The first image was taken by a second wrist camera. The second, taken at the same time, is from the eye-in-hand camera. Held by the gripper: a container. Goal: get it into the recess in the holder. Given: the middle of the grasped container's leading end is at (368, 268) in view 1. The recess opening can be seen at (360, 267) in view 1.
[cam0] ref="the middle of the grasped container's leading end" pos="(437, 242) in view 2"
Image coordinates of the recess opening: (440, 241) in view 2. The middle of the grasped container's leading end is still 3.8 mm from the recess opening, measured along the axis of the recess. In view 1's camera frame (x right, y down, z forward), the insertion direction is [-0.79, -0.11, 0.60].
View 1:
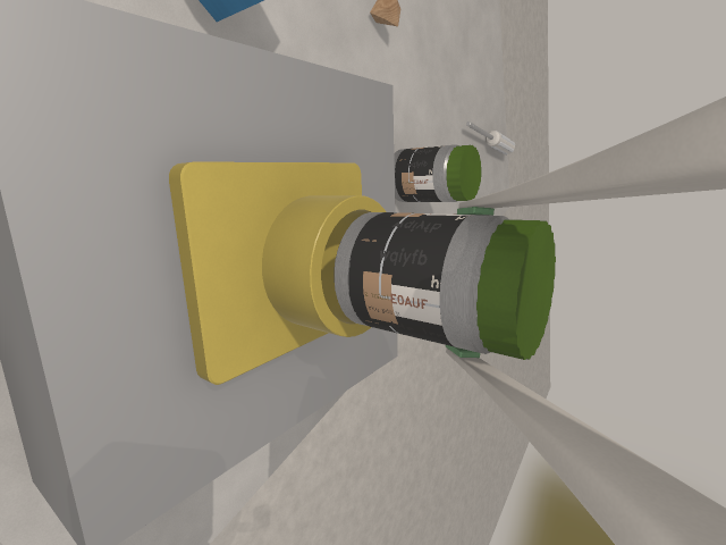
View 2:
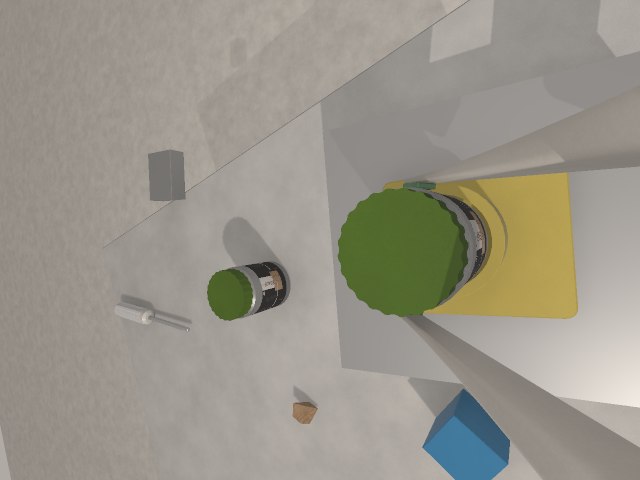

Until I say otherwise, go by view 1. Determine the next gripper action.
It's lined up and straight, so guide it straight in.
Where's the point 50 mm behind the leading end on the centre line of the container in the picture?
(476, 282)
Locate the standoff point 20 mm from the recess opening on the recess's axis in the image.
(398, 272)
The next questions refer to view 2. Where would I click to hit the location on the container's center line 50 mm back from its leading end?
(411, 248)
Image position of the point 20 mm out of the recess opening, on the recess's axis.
(431, 243)
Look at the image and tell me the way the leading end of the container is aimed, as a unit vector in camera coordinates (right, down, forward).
[0.51, -0.05, 0.86]
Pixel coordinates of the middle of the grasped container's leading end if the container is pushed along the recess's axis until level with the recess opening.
(439, 241)
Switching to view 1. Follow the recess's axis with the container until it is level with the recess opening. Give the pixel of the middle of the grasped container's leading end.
(361, 267)
